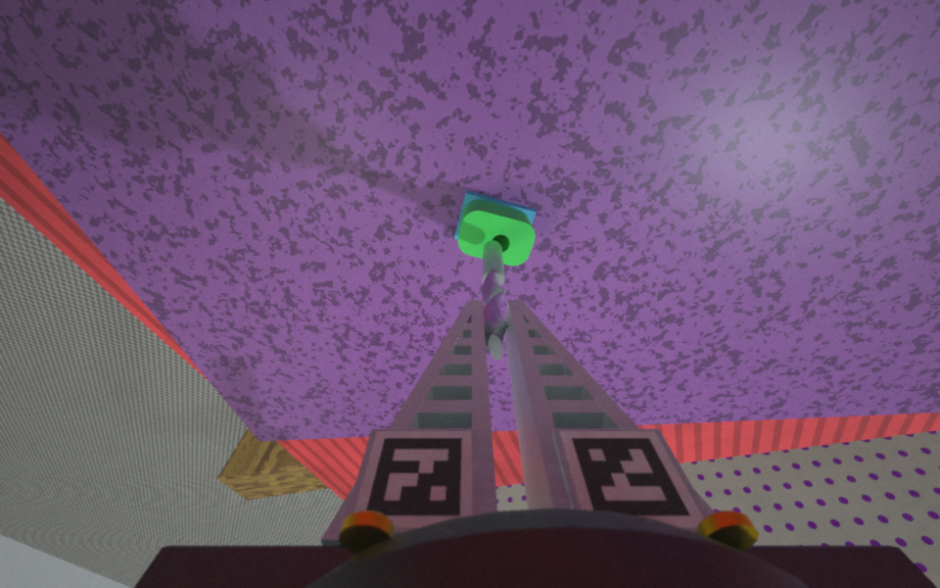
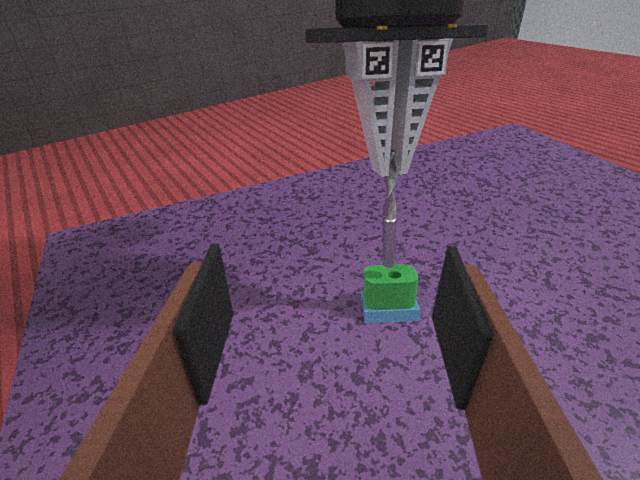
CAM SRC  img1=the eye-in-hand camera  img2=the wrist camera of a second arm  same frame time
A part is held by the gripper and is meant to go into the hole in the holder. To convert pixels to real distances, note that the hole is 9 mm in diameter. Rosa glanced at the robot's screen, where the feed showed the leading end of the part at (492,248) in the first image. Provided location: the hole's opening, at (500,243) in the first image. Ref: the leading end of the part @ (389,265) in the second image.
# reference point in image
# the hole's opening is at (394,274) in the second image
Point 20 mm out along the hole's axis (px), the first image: (503,259)
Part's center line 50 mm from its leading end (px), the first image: (494,300)
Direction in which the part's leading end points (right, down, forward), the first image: [0.04, -0.46, 0.89]
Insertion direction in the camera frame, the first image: [0.01, -0.46, 0.89]
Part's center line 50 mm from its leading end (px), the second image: (389,194)
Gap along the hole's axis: 8.3 mm
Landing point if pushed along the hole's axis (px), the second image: (388,275)
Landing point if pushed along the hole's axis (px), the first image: (491,242)
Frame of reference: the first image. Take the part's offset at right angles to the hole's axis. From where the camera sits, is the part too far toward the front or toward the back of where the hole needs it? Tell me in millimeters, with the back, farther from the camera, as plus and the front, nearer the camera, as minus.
-1.3 mm
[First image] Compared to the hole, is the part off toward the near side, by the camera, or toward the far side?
Toward the near side, 1.3 mm.
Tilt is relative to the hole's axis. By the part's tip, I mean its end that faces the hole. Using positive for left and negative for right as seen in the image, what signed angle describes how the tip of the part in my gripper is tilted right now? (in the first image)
-2°
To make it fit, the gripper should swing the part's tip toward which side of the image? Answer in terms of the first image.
Left
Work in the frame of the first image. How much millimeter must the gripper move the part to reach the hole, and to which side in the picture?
4.0 mm to the right
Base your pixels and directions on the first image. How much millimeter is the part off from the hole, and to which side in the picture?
4.0 mm to the left
